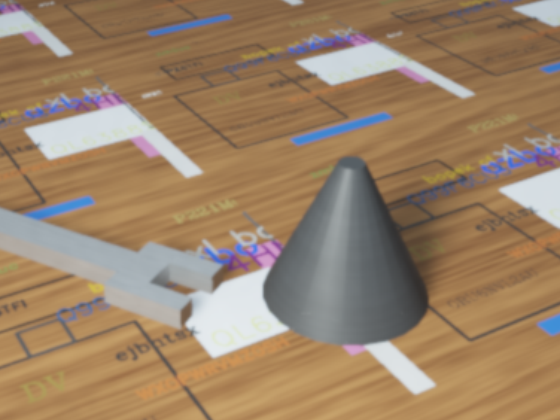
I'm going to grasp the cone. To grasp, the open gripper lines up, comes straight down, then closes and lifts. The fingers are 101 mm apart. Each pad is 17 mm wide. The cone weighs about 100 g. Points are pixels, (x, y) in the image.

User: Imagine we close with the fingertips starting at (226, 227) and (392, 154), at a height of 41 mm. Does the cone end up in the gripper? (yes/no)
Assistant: no
